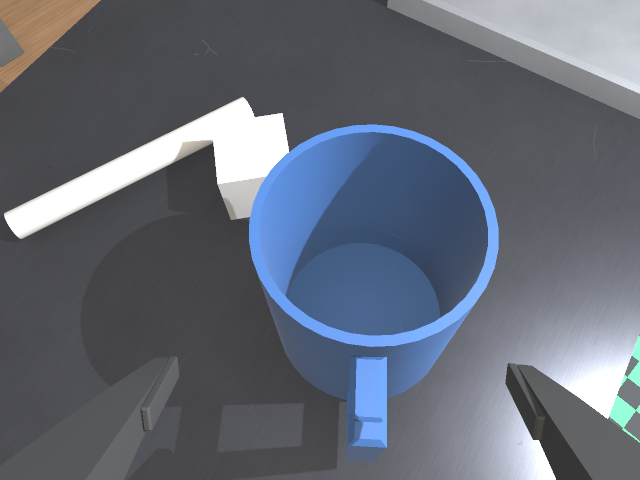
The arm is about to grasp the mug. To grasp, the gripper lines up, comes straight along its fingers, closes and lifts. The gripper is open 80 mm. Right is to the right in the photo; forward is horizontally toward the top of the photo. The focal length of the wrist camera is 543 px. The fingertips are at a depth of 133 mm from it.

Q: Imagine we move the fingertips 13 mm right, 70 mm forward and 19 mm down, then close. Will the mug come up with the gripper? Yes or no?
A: No

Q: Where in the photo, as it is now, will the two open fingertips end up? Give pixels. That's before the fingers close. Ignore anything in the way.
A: [254, 169] and [496, 171]

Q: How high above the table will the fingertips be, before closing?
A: 111 mm
